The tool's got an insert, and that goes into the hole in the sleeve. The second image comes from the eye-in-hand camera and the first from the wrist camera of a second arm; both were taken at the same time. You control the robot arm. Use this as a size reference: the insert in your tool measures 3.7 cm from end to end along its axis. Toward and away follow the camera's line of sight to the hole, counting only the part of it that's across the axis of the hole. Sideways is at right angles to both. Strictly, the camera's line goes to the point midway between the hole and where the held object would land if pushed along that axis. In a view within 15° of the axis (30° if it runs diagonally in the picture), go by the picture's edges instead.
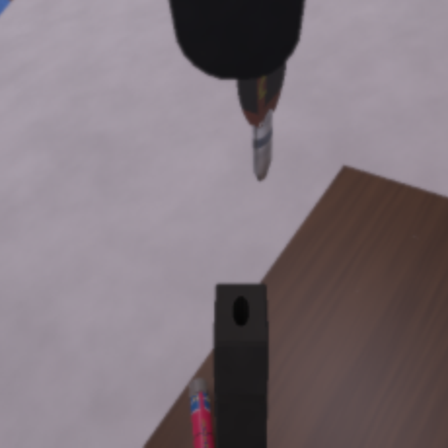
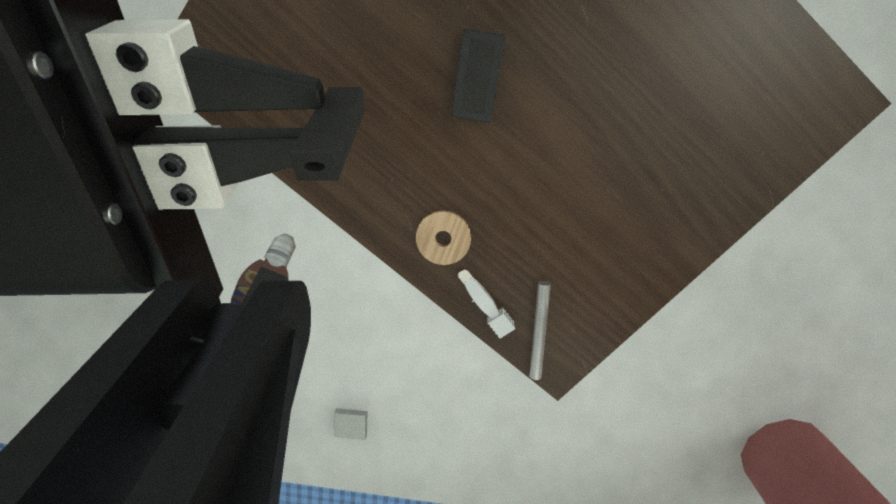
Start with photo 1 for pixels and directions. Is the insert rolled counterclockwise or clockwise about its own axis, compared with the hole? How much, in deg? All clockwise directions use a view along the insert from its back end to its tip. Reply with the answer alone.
clockwise, 29°
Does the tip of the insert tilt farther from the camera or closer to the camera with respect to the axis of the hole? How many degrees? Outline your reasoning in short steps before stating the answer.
If it were straight, the insert would be seen about 50° from end-on
It's seen about 49° from end-on
Its back end leans 50 - 49 = 1° closer to the camera, so its tip points farther from the camera
So: farther, 1°
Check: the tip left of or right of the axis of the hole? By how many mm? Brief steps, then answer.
Tip at [262, 176], hole at [241, 310]
Gap along the axis ≈ 20.8 mm
Pushed straight in, it lands at [260, 311]
Its miss has a component of 19.1 px right
Scale that way ≈ 8.13 px/mm
Offset = 19.1 / 8.13 = 2.3 mm
So: right, 2.3 mm
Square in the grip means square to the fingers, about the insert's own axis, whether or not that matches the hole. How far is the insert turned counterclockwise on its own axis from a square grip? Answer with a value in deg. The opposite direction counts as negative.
-29
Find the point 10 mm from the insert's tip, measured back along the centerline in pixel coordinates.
[262, 100]
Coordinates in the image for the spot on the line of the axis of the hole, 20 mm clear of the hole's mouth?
[241, 181]
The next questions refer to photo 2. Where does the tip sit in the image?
[288, 236]
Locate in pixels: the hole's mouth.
[314, 166]
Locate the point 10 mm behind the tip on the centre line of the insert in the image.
[269, 273]
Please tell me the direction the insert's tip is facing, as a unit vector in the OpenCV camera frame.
[0.02, -0.59, 0.80]
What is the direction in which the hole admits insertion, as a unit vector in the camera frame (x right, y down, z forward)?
[0.01, -0.60, 0.80]
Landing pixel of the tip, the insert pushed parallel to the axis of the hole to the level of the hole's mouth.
[315, 177]
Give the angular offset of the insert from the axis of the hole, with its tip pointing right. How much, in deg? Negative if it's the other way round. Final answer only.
1
